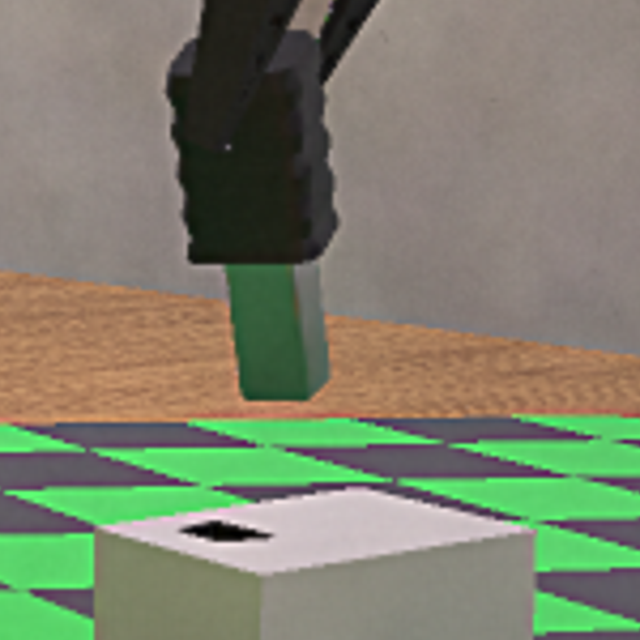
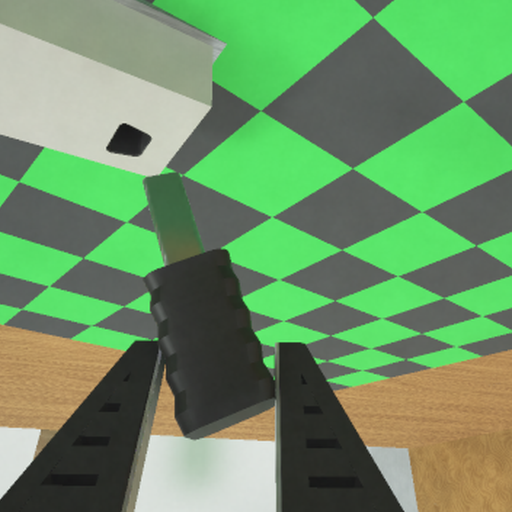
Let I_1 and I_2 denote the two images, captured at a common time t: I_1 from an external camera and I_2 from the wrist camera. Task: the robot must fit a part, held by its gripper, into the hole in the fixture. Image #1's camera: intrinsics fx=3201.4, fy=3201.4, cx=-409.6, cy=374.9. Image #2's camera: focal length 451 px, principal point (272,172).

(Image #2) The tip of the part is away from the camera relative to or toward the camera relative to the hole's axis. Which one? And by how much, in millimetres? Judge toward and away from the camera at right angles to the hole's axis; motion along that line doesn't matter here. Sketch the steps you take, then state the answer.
Image #2: tip at (165,187), hole at (129,142)
Image #1: tip at (281,389), hole at (222,532)
Let g be the gap along the axis, d the offset away from image #2's camera, and s the offset to the right in image #2
s ≈ 8.4 mm
In image #2 it looks 7.6 mm out along the axis: 0.78 g + 0.62 d - 0.03 s = 7.6
In image #1 it looks 6.7 mm across the axis (right is positive): -0.84 d - 0.54 s = 6.7
Solving: g = 20.7 mm, d = -13.4 mm
Answer: 13.4 mm toward
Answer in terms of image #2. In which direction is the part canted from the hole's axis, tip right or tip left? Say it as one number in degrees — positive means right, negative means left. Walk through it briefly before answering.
Tip at (165,187)
30 mm back along its center line: (208,335)
If it were straight, that would be at (150,345)
The difference has a component of 56.1 px right
At about 6.35 px/mm, that's 56.1 / 6.35 = 8.8 mm
Its back end leans asin(8.8 / 30) = 17° that way, so its tip points left
Answer: -17
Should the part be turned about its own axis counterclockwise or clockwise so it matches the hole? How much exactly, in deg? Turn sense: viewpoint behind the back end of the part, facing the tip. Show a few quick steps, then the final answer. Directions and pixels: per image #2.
Across its tip, its midline runs from (148,192) to (181,181)
Matched to the hole, that would run from (149,186) to (180,187)
So it's rolled about 35° counterclockwise
Answer: 35 deg clockwise
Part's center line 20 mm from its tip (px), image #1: (263,235)
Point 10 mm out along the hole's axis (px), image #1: (223,453)
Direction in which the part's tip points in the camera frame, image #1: [0.19, 0.90, 0.40]
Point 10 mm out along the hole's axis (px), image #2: (124,176)
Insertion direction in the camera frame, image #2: [-0.06, -0.81, 0.58]
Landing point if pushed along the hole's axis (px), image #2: (171,109)
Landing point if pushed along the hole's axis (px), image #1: (279,558)
